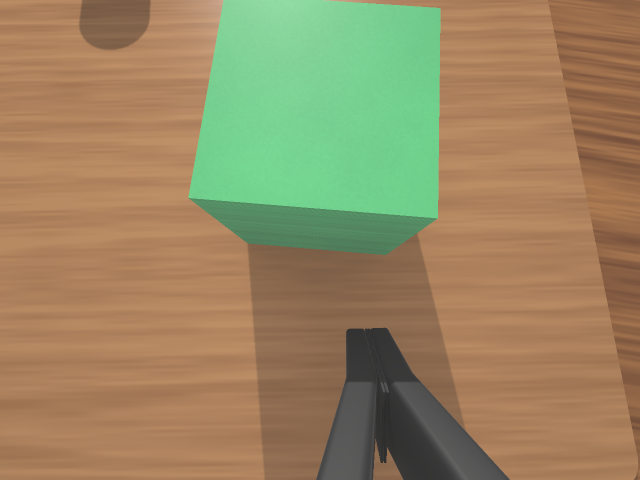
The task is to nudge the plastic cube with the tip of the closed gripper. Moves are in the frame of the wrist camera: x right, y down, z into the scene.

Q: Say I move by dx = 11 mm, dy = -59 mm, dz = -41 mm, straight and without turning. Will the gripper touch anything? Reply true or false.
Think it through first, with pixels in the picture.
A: Path of the gripper's tip: (366, 357) to (444, 157)
Height above the table: 12 mm to 63 mm
After 40 mm, a finger hits the plastic cube at (420, 230).
Answer: true

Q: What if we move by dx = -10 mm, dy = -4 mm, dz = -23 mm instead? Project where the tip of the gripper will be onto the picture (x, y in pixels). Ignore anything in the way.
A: (342, 374)

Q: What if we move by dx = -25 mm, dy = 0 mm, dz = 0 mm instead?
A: (297, 357)

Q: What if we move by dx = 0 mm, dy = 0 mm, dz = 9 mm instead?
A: (363, 348)
